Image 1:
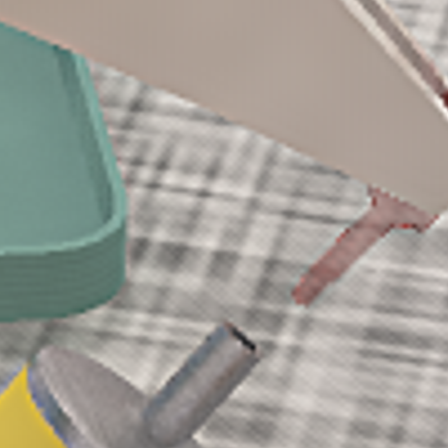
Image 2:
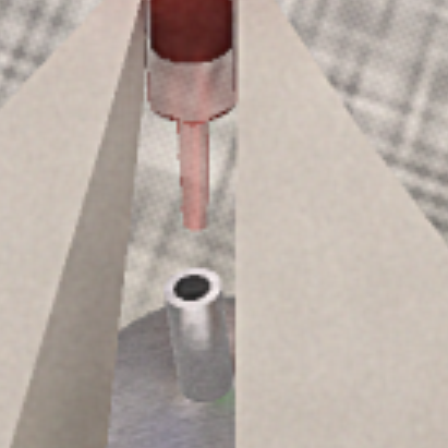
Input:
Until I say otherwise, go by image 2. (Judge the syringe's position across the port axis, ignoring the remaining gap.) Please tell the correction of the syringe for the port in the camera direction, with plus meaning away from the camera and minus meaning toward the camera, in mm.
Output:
-1.6 mm
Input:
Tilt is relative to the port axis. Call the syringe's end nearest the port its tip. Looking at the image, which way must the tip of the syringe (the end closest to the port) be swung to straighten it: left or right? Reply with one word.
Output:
right
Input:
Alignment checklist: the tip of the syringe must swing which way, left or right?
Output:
right
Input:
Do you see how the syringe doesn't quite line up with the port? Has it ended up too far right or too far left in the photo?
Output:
It's ended up too far right.
